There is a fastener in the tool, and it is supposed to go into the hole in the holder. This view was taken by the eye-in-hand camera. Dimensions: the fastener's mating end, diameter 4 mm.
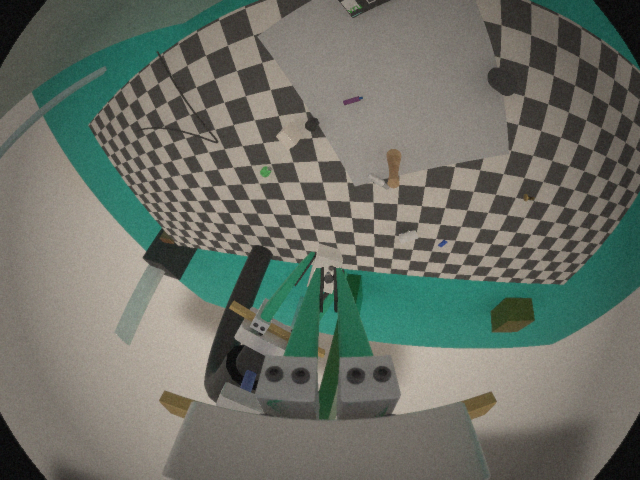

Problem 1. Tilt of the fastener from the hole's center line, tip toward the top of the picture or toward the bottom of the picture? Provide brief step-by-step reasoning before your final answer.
Tip at (328, 274)
20 mm back along its center line: (328, 278)
If it were straight, that would be at (328, 282)
The difference has a component of 4.0 px toward the top of the picture
At about 1.4 px/mm, that's 4.0 / 1.4 = 2.9 mm
Its rear end leans asin(2.9 / 20) = 8° that way, so its tip points toward the bottom of the picture
So: down
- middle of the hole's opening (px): (331, 268)
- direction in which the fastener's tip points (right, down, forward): [0.03, 0.01, 1.00]
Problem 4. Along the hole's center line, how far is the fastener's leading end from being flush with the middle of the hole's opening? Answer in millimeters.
Hard to tell from nearly end-on: about 6 to 25 mm. A look from the side would help.
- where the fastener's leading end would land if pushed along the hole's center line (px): (328, 269)
